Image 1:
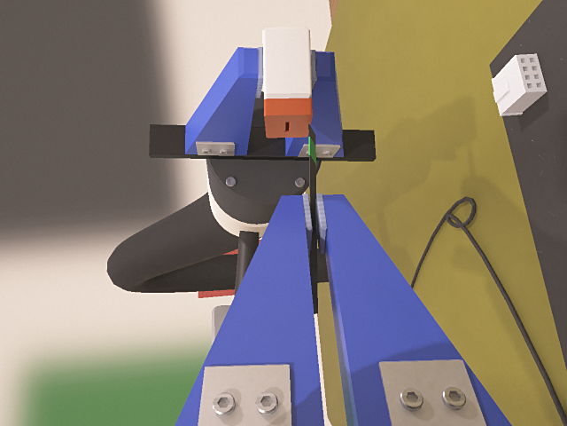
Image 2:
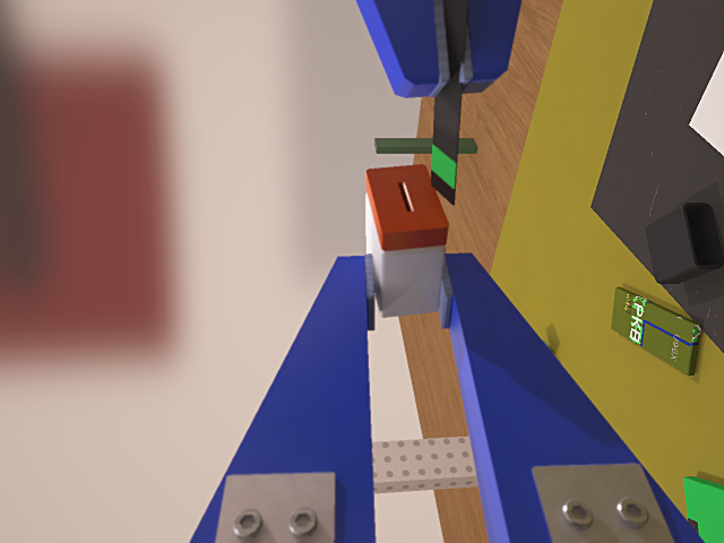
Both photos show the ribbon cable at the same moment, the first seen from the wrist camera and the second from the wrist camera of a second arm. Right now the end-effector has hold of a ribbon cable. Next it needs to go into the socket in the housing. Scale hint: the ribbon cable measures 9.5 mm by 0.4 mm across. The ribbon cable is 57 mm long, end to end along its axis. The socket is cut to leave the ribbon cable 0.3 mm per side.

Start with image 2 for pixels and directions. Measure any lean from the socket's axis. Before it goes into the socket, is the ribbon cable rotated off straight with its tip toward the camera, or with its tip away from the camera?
It's rotated with its tip toward the camera.
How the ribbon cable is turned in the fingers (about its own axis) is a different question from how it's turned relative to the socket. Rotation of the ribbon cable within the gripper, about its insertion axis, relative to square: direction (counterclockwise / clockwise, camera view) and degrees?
counterclockwise, 16°
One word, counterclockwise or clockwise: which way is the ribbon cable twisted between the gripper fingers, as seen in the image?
counterclockwise
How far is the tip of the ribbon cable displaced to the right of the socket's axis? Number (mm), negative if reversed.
+8
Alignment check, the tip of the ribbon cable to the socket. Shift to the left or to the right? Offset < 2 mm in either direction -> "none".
Left
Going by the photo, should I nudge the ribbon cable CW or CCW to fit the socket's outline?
Nudge it 16° CW.
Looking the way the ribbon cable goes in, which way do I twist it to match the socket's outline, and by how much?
Clockwise, 16°
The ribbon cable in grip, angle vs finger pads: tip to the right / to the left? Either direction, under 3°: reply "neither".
neither
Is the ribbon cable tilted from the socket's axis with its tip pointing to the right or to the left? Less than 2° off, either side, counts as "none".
Right
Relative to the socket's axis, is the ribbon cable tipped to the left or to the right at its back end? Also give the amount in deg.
3° left
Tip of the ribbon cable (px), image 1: (312, 130)
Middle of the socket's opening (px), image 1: (287, 127)
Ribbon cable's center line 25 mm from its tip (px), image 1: (313, 206)
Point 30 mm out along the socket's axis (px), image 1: (290, 222)
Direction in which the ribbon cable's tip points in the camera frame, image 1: [0.00, -0.98, 0.20]
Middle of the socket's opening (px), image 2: (405, 196)
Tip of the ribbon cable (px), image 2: (442, 194)
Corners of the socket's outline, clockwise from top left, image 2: (398, 183), (402, 182), (412, 210), (407, 210)
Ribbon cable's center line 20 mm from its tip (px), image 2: (447, 106)
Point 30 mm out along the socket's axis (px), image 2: (413, 62)
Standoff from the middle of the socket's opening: 1 mm
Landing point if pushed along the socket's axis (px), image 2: (442, 197)
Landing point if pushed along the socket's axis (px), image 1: (312, 128)
